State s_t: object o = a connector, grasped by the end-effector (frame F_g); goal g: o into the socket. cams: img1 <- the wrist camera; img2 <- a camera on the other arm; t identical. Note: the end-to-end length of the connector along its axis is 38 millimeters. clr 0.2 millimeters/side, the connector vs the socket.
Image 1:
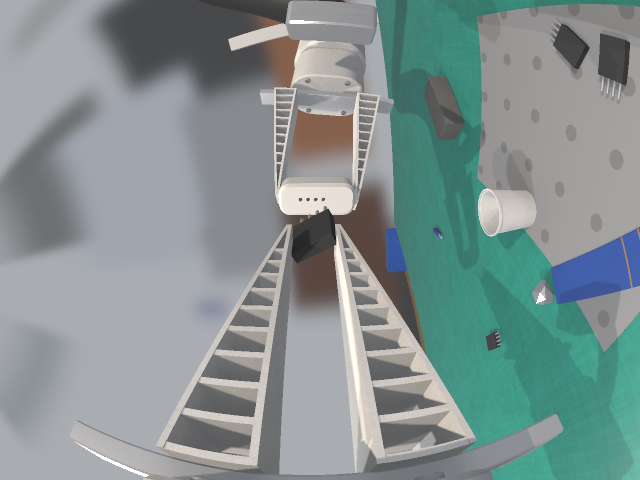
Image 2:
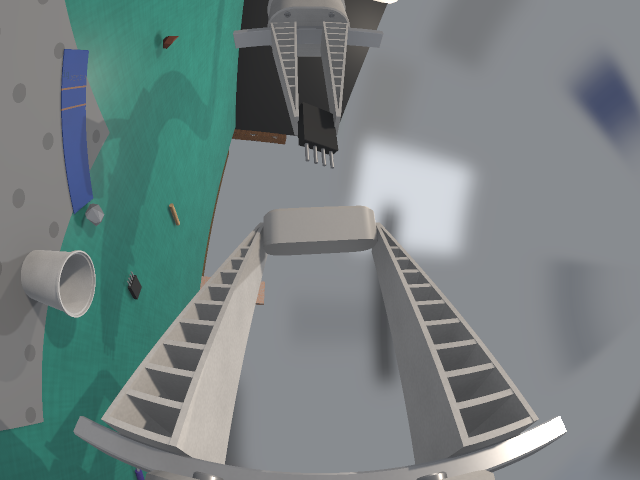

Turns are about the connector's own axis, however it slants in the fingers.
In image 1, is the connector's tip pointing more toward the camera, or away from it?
Away

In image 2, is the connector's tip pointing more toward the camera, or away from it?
Toward

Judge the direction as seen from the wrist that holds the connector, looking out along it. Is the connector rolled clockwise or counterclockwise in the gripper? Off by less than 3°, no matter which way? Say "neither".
Counterclockwise
